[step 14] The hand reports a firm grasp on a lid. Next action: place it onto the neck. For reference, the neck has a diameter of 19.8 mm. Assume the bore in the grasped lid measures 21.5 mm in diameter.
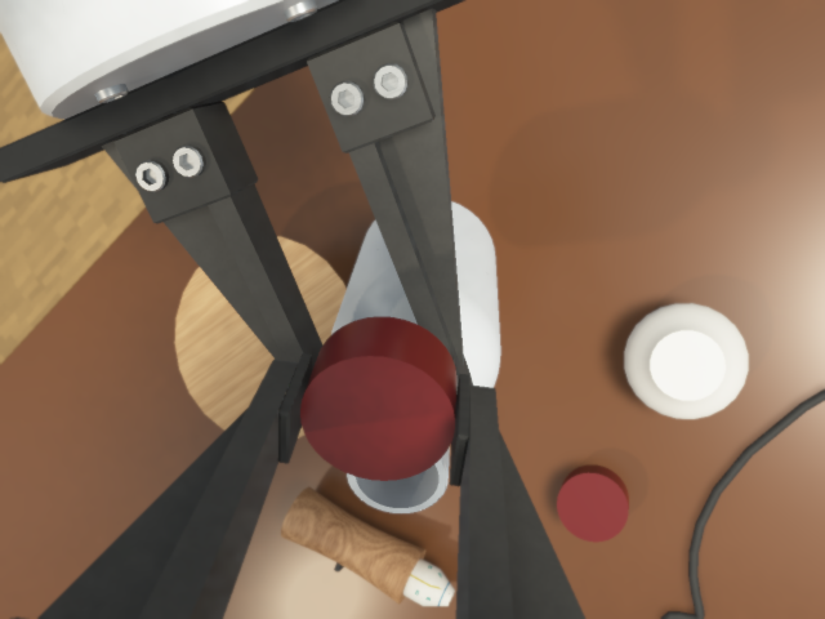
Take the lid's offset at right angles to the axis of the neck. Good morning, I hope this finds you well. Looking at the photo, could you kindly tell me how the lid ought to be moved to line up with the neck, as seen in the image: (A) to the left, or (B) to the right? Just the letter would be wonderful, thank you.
B
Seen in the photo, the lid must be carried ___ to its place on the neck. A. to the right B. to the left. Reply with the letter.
A
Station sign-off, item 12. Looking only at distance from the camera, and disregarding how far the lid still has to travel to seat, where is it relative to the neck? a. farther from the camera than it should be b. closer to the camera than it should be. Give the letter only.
b
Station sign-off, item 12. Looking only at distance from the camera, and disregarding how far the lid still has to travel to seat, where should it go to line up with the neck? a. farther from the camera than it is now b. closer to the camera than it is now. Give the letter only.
a
